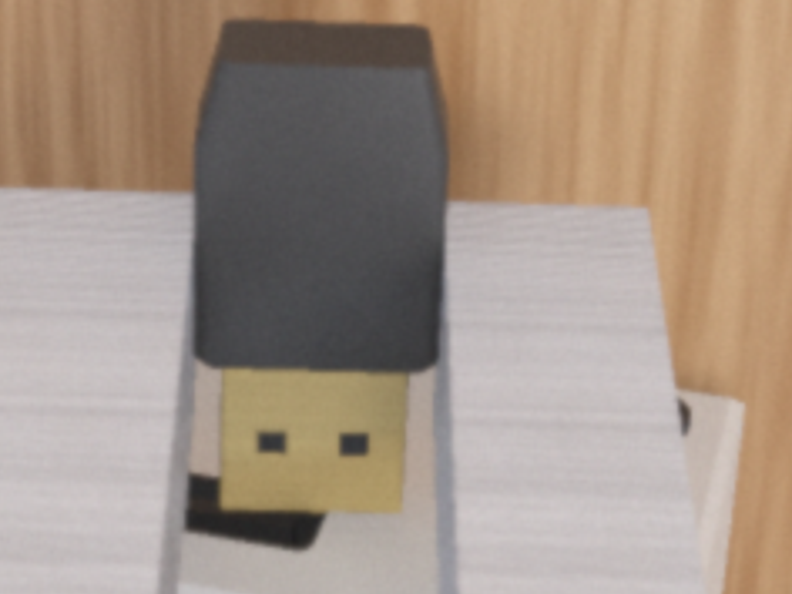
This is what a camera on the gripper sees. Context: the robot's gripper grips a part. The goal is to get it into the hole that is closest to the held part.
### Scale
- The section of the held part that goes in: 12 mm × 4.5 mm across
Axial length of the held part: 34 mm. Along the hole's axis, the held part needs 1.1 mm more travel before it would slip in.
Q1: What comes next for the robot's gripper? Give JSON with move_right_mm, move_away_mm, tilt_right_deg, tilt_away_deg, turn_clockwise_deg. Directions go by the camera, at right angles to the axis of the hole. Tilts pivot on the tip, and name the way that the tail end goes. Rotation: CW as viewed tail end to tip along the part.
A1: {"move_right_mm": -5.9, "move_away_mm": -0.3, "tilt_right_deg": 0, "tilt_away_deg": 0, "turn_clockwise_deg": 14}

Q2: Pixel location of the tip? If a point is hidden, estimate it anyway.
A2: [311, 493]

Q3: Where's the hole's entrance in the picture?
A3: [221, 507]

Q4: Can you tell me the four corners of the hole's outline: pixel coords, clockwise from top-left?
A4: [141, 469], [323, 501], [304, 547], [118, 514]

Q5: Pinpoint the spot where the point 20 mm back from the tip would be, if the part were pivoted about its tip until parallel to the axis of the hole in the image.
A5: [319, 237]

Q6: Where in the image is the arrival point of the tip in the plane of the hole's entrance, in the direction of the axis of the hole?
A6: [310, 506]
